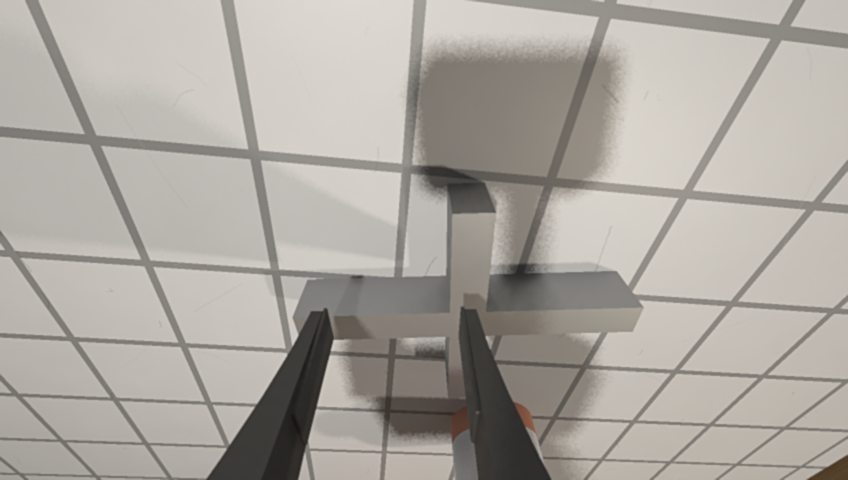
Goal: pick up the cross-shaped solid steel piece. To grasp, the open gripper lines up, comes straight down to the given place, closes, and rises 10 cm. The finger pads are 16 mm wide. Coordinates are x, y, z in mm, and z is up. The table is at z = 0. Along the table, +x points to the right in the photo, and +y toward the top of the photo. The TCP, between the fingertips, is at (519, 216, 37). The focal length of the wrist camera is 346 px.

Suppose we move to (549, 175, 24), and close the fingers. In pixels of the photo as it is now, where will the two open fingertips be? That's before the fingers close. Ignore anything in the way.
(415, 361) and (516, 360)

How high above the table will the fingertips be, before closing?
24 mm

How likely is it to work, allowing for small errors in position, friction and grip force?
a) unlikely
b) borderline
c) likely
b

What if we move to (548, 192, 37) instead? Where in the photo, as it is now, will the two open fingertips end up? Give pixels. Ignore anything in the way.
(409, 363) and (525, 361)

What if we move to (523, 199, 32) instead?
(350, 342) and (466, 340)
